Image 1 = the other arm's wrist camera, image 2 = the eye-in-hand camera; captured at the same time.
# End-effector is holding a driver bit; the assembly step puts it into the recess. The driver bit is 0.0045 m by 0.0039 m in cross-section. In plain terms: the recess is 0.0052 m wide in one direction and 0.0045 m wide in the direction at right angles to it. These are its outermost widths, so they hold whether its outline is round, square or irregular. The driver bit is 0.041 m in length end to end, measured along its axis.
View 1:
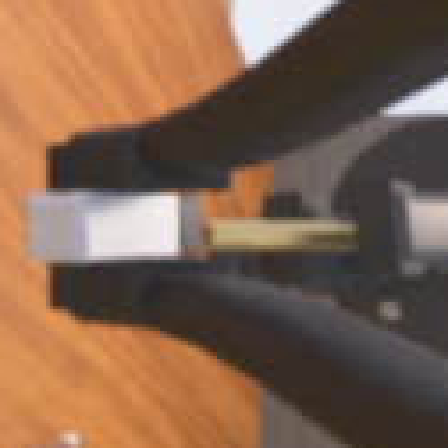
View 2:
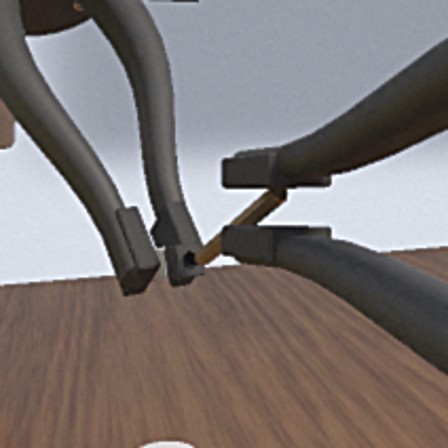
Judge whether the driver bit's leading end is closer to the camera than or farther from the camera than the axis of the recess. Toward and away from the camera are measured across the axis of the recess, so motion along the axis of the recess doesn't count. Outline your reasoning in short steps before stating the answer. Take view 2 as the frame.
View 2: tip at (202, 258), recess at (190, 260)
View 1: tip at (203, 235), recess at (174, 225)
Let g be the gap along the axis, d the offset away from view 2's camera, and s the offset downward in view 2
s ≈ 0.0 mm
In view 2 it looks 2.9 mm out along the axis: 0.48 g + 0.88 d = 2.9
In view 1 it looks 1.5 mm across the axis (down is positive): -1.0 d + 0.03 s = 1.5
Solving: g = 8.8 mm, d = -1.5 mm
Answer: Closer
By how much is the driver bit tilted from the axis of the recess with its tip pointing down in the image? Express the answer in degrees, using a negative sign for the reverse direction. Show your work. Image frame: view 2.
Tip at (202, 258)
30 mm back along its center line: (257, 212)
If it were straight, that would be at (269, 249)
The difference has a component of 38.9 px up in the image
At about 4.58 px/mm, that's 38.9 / 4.58 = 8.5 mm
Its back end leans asin(8.5 / 30) = 16° that way, so its tip points down in the image
Answer: 16
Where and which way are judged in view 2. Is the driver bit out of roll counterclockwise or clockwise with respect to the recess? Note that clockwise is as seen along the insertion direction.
Clockwise
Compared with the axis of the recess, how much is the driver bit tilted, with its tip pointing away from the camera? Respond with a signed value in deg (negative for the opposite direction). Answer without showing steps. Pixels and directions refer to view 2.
2
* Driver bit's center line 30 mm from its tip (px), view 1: (328, 236)
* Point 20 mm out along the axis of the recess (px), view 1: (234, 224)
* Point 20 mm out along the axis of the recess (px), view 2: (230, 254)
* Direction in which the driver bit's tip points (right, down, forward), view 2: [-0.45, 0.42, 0.79]
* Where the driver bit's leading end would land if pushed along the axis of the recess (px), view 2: (185, 261)
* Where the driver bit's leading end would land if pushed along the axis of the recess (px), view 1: (175, 235)
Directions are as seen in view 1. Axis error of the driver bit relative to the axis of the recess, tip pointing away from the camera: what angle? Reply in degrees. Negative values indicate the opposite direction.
17
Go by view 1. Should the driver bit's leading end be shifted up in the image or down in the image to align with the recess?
Up
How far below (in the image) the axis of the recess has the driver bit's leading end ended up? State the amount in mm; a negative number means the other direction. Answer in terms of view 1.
1.5
